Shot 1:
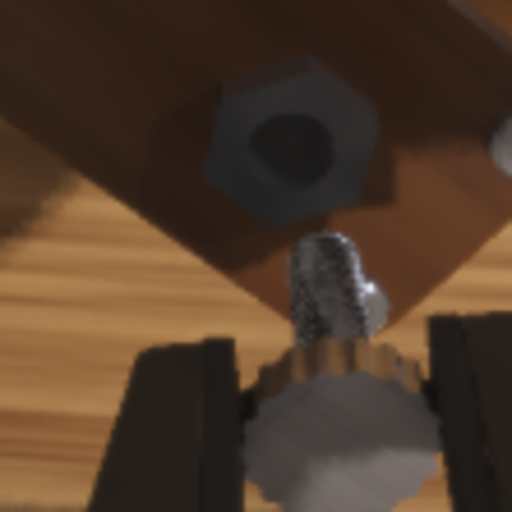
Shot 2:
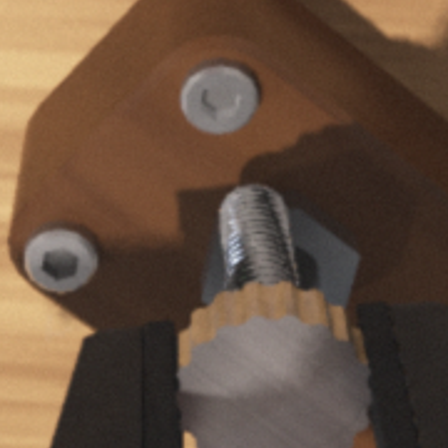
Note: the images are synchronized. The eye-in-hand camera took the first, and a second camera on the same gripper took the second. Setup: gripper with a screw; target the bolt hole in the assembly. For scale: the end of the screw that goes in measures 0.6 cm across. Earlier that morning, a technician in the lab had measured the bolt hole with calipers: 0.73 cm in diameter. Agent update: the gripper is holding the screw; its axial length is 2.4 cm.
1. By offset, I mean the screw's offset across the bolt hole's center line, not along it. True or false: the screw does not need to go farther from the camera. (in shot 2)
False

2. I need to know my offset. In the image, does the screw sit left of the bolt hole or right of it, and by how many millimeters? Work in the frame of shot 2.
Left of it, 1.7 mm

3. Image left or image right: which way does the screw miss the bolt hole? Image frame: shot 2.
Image left
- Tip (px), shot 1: (323,259)
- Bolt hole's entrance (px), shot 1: (290,152)
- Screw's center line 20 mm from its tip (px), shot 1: (338,411)
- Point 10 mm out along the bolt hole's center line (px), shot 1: (295,217)
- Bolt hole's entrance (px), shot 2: (280,278)
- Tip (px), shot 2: (253,212)
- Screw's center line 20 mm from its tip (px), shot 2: (269,359)
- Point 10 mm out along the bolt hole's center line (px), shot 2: (289,348)
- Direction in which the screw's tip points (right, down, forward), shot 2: [0.04, -0.36, 0.93]
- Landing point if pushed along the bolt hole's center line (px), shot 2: (251,194)
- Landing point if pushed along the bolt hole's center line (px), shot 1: (321,241)

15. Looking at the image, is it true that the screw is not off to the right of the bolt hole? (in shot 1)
No

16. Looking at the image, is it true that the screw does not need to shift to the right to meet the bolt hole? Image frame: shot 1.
Yes
